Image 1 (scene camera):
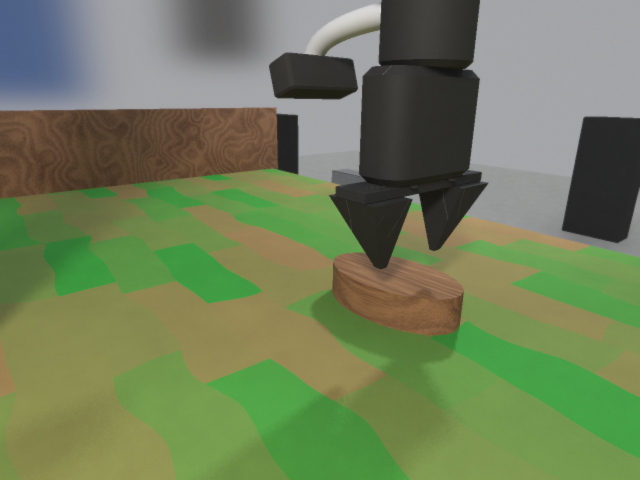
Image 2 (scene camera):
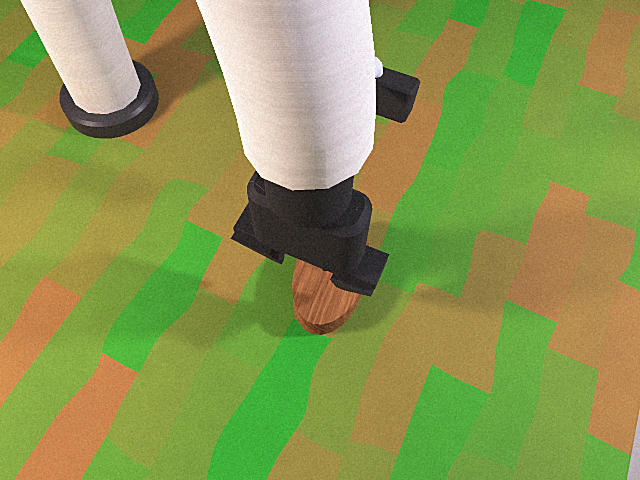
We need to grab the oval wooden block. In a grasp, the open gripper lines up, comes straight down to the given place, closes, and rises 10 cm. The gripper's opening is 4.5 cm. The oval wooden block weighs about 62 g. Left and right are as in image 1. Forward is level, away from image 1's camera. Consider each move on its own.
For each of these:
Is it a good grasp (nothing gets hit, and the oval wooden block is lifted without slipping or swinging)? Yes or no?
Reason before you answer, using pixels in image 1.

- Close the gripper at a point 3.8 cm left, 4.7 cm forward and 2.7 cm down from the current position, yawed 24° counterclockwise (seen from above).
Open fingertips: [329, 279] and [353, 259]
Their height above the table: 1.6 cm
Way in: clear.
The fingers overlap it by 0.8 cm from their tips.
They meet a corner or a slope.
That's too steep for friction to hold.
Answer: No

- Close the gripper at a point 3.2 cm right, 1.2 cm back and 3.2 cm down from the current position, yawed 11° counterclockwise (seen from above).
Open fingertips: [446, 328] and [475, 301]
Their height above the table: 1.1 cm
Way in: clear.
The fingers overlap it by 1.3 cm from their tips.
They meet a corner or a slope.
That's too steep for friction to hold.
Answer: No
